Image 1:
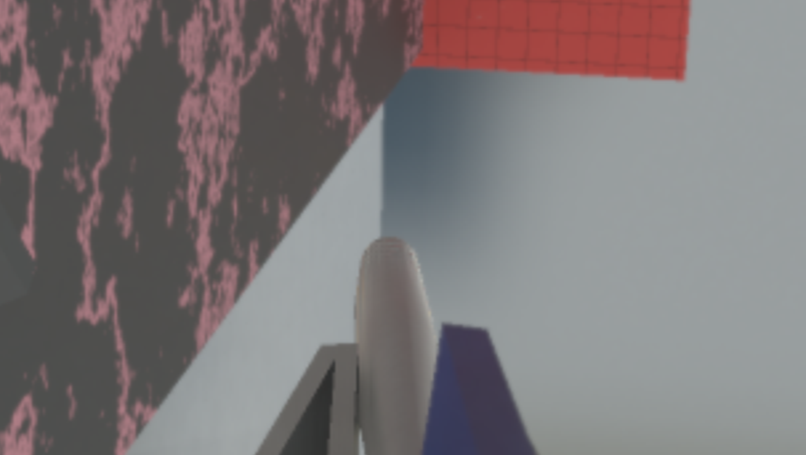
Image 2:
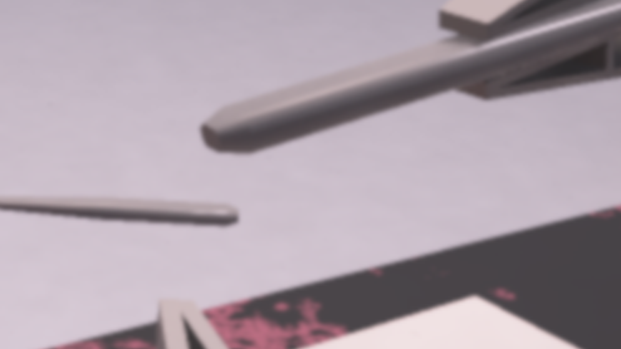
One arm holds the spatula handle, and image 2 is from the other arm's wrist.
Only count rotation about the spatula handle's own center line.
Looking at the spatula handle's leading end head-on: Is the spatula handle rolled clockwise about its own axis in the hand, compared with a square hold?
No
